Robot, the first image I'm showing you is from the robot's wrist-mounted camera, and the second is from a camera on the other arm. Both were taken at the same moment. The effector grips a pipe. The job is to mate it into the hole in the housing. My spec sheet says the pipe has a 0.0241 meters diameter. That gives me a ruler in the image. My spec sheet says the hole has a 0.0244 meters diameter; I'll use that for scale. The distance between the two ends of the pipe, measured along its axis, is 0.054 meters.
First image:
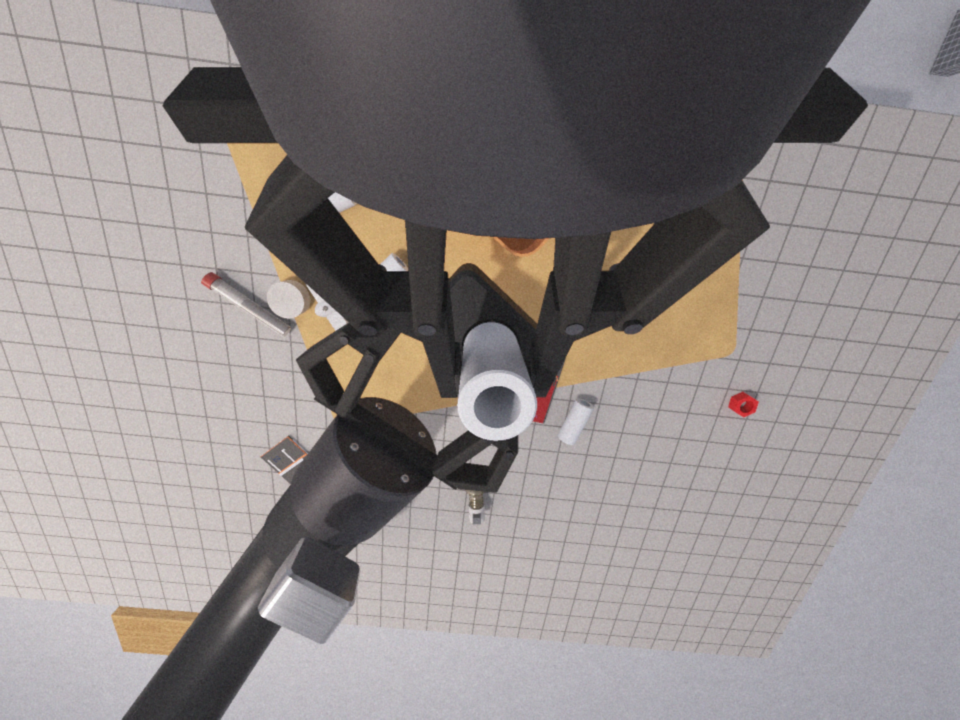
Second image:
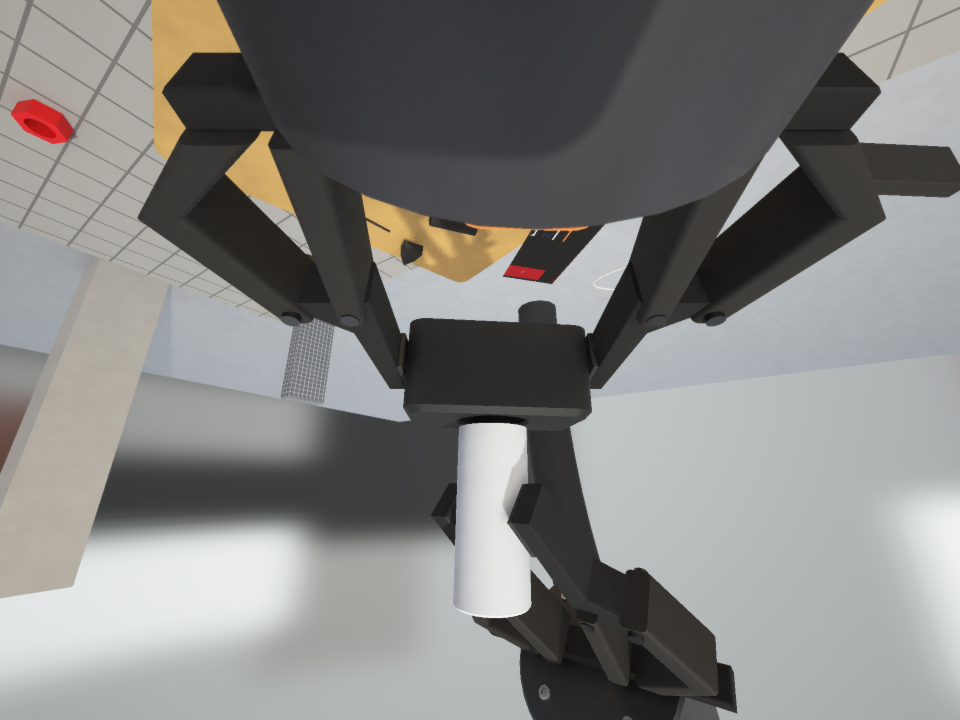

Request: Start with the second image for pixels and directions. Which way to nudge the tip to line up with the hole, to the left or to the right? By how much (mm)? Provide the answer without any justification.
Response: 0.0 mm

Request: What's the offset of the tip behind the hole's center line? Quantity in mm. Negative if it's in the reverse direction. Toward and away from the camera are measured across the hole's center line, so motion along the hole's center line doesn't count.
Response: 0.0

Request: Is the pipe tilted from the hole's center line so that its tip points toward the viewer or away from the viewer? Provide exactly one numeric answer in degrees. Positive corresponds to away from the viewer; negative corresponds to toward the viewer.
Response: 0
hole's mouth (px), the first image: [490, 347]
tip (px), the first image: [490, 348]
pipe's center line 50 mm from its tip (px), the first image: [496, 401]
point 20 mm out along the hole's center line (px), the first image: [492, 363]
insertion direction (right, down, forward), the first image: [-0.01, -0.36, 0.93]
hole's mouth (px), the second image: [492, 422]
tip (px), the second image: [492, 428]
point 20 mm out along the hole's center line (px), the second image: [492, 480]
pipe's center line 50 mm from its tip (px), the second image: [492, 589]
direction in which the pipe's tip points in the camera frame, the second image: [0.01, -0.94, 0.33]
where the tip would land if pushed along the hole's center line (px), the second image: [492, 422]
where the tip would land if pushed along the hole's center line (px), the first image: [490, 347]

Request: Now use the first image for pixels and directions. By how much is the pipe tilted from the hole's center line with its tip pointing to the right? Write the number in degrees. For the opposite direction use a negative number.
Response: 0
